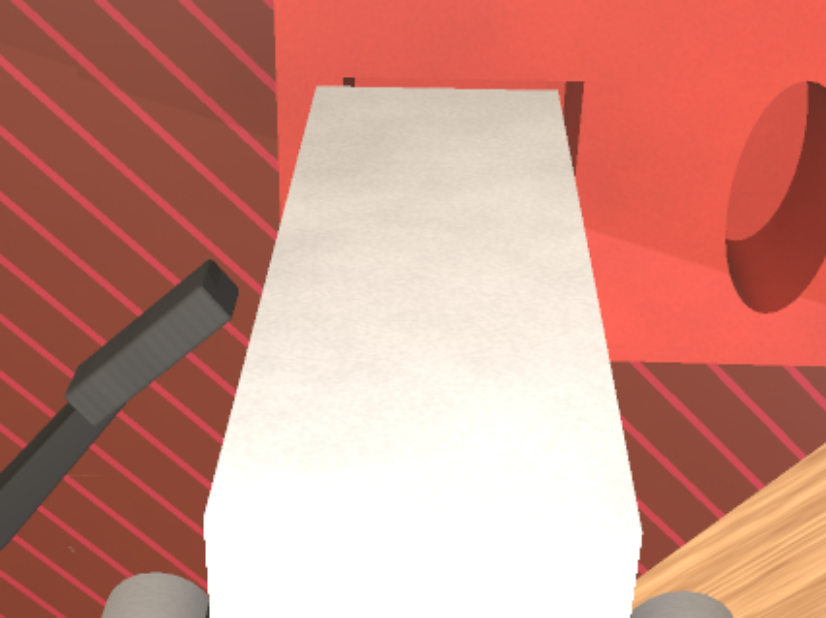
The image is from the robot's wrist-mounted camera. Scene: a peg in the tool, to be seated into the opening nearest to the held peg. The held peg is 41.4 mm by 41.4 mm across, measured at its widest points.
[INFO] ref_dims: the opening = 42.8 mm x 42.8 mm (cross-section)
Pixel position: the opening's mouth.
[458, 195]
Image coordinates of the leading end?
[432, 204]
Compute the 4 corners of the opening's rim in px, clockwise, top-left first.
[343, 77], [584, 81], [563, 304], [343, 299]
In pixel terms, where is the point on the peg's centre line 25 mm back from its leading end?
[430, 260]
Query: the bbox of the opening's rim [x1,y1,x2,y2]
[343, 77, 584, 304]
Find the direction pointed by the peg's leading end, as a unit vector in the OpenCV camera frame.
[0.06, -0.58, 0.81]
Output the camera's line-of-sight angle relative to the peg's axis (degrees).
21
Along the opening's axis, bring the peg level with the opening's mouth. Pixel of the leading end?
[433, 183]
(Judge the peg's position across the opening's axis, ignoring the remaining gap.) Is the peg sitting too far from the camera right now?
No
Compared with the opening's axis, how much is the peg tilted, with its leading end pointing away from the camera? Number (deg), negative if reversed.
0
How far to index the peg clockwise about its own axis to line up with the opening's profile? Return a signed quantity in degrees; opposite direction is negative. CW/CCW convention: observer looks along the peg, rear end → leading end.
0
